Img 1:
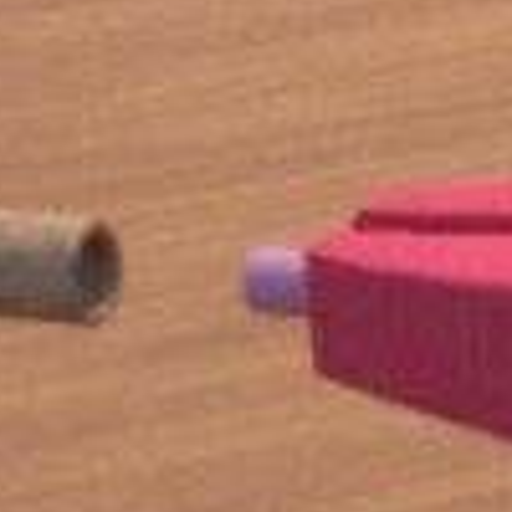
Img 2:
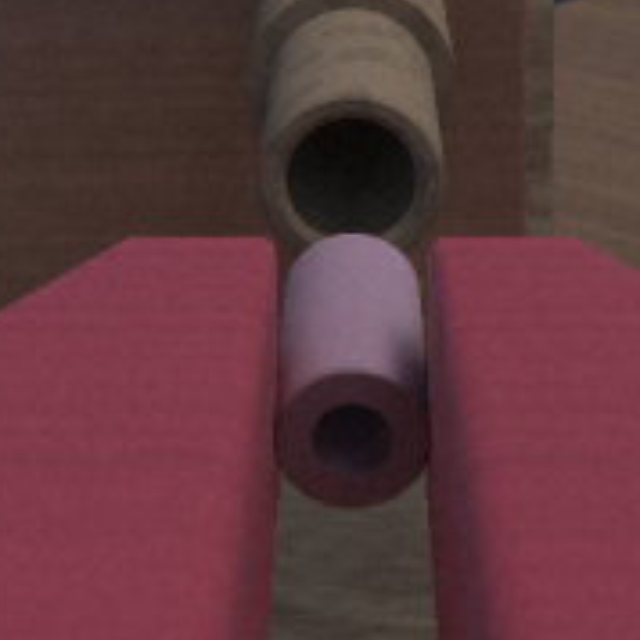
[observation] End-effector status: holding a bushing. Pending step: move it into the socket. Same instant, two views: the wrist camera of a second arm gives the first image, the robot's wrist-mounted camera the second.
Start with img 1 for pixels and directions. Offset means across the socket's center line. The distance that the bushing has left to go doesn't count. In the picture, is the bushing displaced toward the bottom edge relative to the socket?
No
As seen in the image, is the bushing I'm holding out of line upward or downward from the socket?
upward
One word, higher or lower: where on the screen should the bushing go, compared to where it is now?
lower
